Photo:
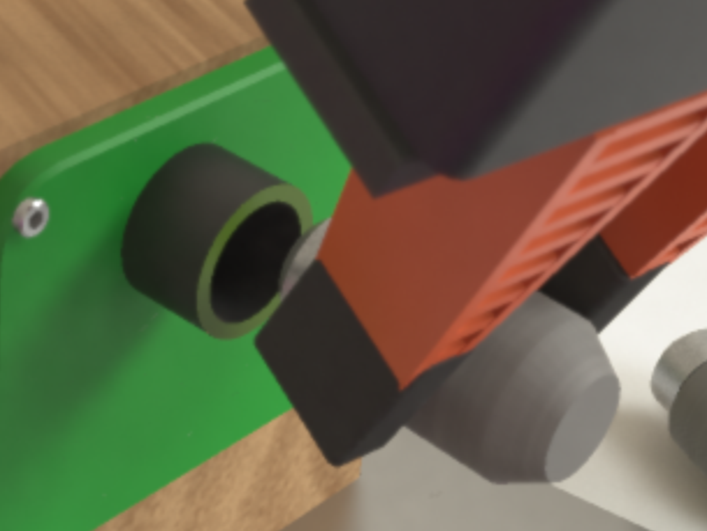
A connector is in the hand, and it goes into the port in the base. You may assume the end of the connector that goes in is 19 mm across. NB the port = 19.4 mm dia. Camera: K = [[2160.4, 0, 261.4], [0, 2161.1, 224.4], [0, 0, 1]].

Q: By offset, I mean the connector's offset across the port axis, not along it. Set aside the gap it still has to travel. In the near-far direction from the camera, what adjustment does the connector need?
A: Move it farther from the camera.

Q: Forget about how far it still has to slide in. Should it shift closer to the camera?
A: No

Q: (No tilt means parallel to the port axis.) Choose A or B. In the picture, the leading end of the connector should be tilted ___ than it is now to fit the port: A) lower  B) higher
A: A

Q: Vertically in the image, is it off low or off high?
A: High

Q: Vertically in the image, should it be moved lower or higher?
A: Lower
